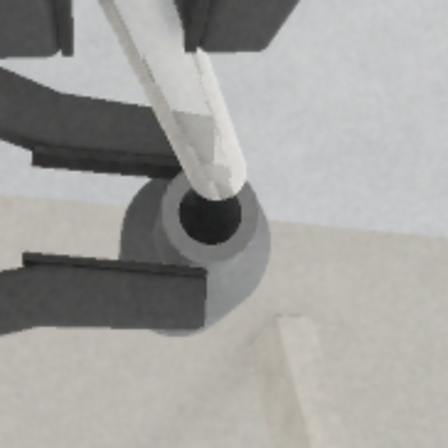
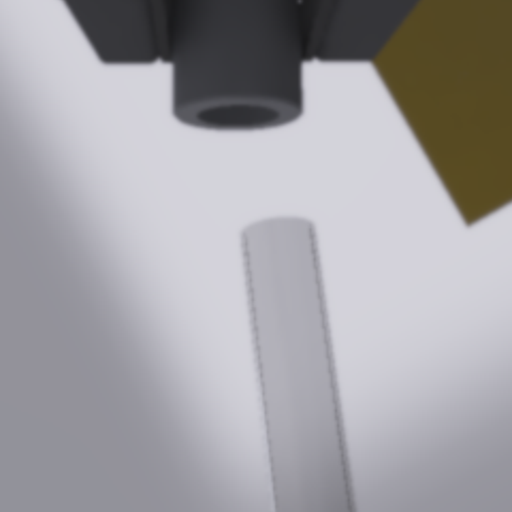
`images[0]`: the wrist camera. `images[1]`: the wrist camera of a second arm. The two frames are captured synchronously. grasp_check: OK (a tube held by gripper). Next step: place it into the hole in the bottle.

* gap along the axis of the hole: 16 mm
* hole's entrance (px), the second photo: [238, 115]
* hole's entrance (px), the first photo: [210, 213]
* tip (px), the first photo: [217, 171]
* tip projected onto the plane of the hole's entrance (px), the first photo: [210, 185]

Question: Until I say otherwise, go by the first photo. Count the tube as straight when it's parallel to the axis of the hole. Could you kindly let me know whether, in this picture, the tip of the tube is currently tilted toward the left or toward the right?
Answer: The tip is tilted toward the right.
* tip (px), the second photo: [277, 230]
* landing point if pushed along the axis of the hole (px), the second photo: [274, 115]
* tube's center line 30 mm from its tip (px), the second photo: [308, 470]
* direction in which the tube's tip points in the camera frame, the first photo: [0.22, 0.37, 0.90]

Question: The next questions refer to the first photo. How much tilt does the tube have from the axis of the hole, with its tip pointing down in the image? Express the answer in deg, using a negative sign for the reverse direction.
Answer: +6

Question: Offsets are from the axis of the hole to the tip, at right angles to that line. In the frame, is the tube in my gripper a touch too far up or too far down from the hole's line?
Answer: up
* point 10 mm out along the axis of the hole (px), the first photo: [214, 205]
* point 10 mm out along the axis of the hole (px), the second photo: [239, 189]

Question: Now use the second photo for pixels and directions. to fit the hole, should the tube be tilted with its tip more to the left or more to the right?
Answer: right

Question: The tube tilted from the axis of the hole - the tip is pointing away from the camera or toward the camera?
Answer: away

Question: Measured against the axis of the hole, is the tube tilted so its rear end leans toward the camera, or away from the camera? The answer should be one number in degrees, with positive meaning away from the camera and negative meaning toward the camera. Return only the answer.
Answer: -11
